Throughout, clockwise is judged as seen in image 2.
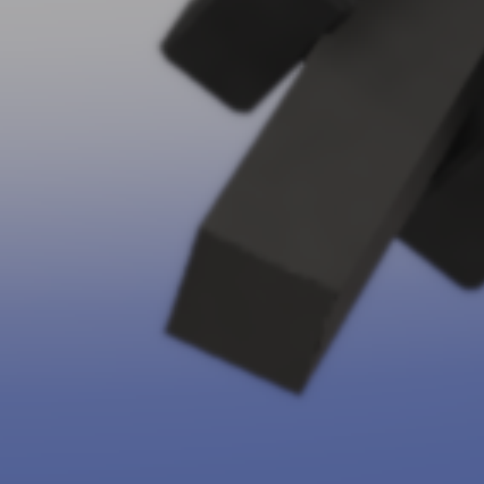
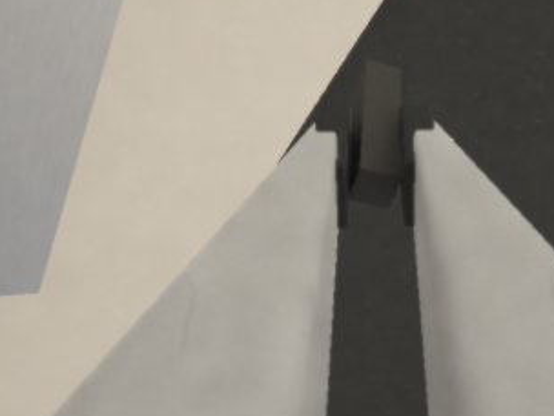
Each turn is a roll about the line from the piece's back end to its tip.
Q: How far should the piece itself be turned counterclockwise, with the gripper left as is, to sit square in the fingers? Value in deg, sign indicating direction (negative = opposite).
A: 19
